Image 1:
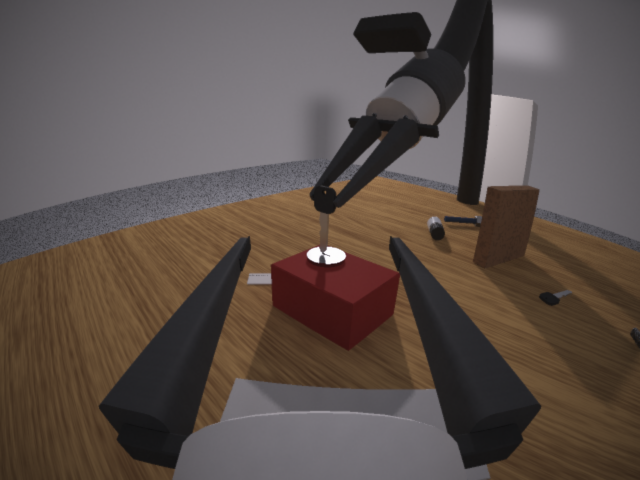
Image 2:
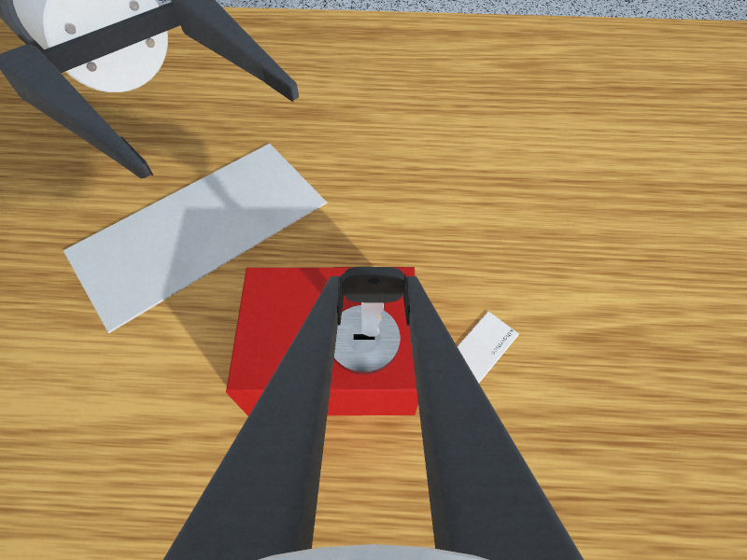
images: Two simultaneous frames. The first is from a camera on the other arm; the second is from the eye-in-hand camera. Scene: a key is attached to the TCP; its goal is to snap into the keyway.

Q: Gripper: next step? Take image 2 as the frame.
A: Move the key 3.5 mm left and 0.7 mm towards the camera. Then guide it straight in.
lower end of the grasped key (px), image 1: (322, 252)
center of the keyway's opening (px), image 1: (326, 254)
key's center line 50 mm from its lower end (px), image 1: (325, 192)
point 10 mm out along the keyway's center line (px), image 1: (326, 243)
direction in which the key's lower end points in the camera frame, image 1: [-0.04, 0.93, 0.35]
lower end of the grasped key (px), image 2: (372, 334)
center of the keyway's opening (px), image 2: (364, 337)
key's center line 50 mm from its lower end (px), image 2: (373, 277)
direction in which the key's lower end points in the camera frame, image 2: [-0.01, 0.49, 0.87]
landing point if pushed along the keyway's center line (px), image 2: (372, 335)
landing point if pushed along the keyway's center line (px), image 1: (322, 253)

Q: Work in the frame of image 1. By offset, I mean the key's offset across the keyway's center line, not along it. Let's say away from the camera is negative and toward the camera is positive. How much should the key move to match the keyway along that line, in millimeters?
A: +1.7 mm

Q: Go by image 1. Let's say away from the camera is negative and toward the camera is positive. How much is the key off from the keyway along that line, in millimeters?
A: -1.7 mm
